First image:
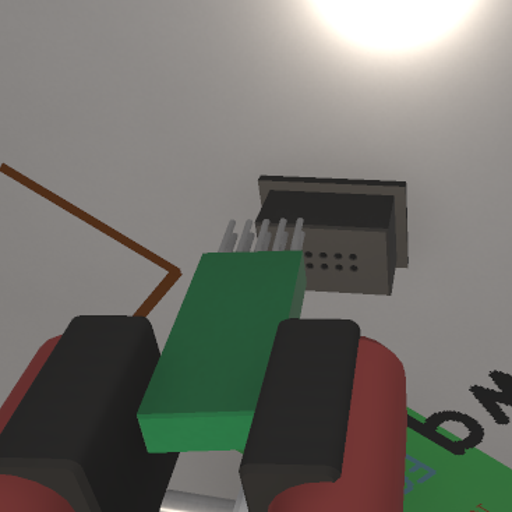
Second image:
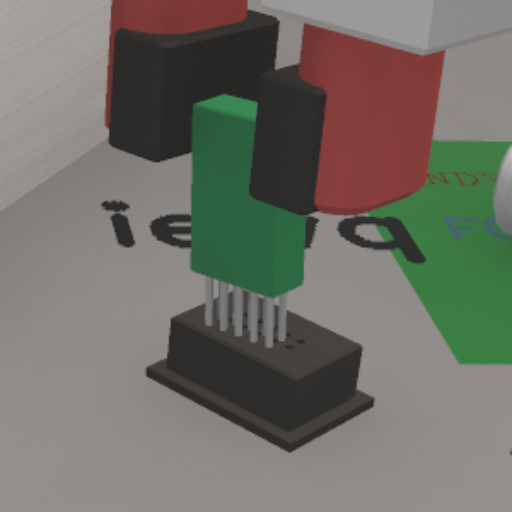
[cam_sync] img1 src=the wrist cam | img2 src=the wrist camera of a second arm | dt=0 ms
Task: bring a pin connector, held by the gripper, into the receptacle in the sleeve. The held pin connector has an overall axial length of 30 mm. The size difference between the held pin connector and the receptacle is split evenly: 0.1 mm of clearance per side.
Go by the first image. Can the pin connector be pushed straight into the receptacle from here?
No. Swing the pin connector's rear end 6° to the left and 2° further from the camera, pivoting on its tip. Move the pin connector 10.3 mm to the right and 10.1 mm further from the camera. Then guide it straight in.
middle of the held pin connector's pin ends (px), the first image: [267, 227]
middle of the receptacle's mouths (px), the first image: [323, 261]
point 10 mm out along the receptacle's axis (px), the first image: [308, 311]
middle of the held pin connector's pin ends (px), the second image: [244, 332]
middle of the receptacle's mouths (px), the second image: [266, 329]
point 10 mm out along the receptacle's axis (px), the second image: [275, 265]
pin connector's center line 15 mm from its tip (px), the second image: [247, 223]
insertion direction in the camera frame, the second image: [-0.07, 0.87, 0.49]
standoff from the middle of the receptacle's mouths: 6.7 mm
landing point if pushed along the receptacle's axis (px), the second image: [239, 376]
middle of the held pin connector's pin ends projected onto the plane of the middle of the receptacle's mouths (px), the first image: [280, 197]
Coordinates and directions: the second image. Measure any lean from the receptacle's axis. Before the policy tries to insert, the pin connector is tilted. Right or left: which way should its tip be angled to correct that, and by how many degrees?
Left, 5 degrees
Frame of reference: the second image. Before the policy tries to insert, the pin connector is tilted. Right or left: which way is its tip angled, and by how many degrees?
Right, 5 degrees
